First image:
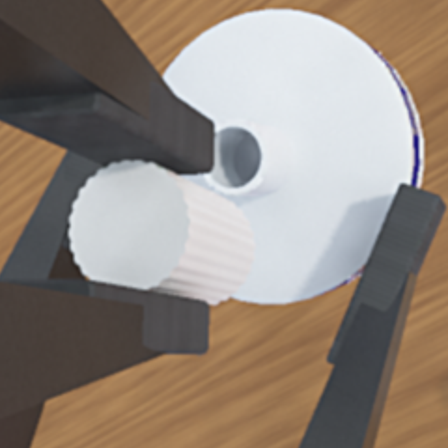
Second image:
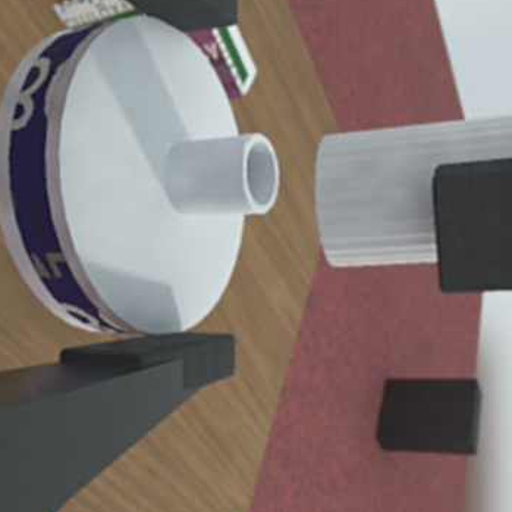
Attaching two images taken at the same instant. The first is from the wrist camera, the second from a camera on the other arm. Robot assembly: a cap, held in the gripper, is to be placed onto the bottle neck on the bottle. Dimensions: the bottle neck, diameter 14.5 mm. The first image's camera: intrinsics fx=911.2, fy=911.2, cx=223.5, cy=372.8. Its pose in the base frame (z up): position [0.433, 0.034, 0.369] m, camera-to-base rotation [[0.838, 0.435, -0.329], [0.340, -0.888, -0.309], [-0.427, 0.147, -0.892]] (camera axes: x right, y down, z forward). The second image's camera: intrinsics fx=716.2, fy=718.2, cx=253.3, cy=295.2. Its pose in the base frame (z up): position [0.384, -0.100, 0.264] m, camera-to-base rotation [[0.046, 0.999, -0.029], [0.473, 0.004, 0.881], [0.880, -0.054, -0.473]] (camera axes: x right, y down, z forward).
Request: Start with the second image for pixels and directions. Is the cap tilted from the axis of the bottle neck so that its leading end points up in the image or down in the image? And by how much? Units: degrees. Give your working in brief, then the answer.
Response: Leading end at (331, 201)
10 mm back along its center line: (397, 196)
If it were straight, that would be at (394, 198)
The difference has a component of 2.0 px up in the image
At about 6.86 px/mm, that's 2.0 / 6.86 = 0.3 mm
Its tail end leans asin(0.3 / 10) = 2° that way, so its leading end points down in the image
=> Down, 2°

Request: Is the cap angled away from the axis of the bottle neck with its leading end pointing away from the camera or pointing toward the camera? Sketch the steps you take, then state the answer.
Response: If it were straight, the cap would be seen about 68° from end-on
It's seen about 78° from end-on
Its tail end leans 78 - 68 = 10° away from the camera, so its leading end points toward the camera
=> Toward

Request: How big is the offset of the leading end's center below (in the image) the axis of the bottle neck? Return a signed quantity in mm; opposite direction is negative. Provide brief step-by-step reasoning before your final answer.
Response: Leading end at (331, 201), bottle neck at (261, 173)
Gap along the axis ≈ 20.0 mm
Pushed straight on, it lands at (219, 207)
Its miss has a component of 30.7 px down in the image
Scale that way ≈ 5.78 px/mm
Offset = 30.7 / 5.78 = 5.3 mm
=> 5.3

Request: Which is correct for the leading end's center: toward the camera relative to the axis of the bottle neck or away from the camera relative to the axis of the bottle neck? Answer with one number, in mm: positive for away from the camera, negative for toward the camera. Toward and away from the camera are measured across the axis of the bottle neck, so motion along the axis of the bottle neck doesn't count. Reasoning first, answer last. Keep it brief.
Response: The second image: leading end at (331, 201), bottle neck at (261, 173)
The first image: leading end at (202, 250), bottle neck at (233, 157)
Let g be the gap along the axis, d the offset away from the second image's camera, and s the offset downward in the second image
s ≈ 5.3 mm
In the second image it looks 10.3 mm out along the axis: 0.89 g + 0.46 d - 0.01 s = 10.3
In the first image it looks 16.4 mm across the axis (down is positive): -1.0 d + 0.1 s = 16.4
Solving: g = 19.8 mm, d = -15.9 mm
=> -15.9

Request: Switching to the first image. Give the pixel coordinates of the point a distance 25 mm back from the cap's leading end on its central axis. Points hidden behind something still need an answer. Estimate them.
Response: (140, 231)

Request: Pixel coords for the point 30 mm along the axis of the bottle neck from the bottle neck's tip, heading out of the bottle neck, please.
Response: (167, 150)

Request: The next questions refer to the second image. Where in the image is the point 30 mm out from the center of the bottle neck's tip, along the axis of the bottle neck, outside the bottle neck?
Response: (422, 162)

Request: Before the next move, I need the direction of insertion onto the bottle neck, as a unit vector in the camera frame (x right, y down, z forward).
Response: [-0.88, -0.02, 0.47]

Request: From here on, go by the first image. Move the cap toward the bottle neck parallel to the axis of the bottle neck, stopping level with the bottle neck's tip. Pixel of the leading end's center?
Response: (241, 245)

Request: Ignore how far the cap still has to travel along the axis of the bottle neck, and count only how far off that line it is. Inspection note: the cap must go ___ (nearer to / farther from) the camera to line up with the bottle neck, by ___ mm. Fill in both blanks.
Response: Farther from, 1.5 mm

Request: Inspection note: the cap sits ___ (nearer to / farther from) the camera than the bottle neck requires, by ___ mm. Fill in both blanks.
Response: Nearer to, 1.5 mm
